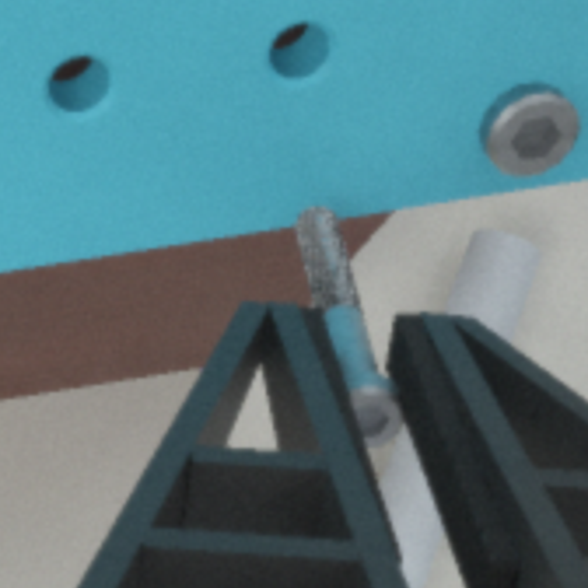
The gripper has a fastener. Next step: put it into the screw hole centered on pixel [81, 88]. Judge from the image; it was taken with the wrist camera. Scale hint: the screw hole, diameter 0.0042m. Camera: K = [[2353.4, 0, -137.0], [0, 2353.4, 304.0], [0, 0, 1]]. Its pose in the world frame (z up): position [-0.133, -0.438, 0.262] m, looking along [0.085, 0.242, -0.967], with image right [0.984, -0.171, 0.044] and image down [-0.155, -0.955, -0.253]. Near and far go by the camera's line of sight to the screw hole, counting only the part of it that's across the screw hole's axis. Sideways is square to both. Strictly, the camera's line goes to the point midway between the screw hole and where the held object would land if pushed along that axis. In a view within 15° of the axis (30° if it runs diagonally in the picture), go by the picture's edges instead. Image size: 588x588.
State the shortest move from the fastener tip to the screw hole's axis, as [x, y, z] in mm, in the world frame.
[-16.0, 8.3, 9.5]
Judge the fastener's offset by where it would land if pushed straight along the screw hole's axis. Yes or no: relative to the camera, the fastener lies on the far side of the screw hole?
Yes
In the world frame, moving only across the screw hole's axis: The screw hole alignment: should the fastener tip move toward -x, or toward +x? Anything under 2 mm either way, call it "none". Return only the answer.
-x
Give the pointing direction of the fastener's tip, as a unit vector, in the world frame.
[0.19, 0.69, -0.69]
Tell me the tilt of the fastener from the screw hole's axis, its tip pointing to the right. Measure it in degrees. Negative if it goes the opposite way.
8.5
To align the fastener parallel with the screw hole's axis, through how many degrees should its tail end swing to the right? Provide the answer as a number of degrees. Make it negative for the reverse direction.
8.5
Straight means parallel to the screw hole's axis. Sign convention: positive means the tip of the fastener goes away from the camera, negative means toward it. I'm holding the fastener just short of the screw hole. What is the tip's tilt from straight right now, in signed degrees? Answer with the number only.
8.0
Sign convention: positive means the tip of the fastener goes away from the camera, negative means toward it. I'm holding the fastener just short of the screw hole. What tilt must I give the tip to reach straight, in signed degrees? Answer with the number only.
-8.0
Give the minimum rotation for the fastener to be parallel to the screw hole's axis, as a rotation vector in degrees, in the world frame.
[4, 7, 8]
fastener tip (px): (316, 223)
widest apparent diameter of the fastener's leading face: 44 px
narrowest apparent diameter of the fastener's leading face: 37 px
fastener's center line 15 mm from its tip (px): (345, 336)
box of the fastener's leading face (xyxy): [294, 204, 337, 241]
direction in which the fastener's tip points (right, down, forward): [0.04, -0.52, 0.86]
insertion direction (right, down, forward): [-0.16, -0.55, 0.82]
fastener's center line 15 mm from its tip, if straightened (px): (389, 345)
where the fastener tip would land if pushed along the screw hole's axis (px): (308, 210)
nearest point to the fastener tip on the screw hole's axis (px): (87, 100)
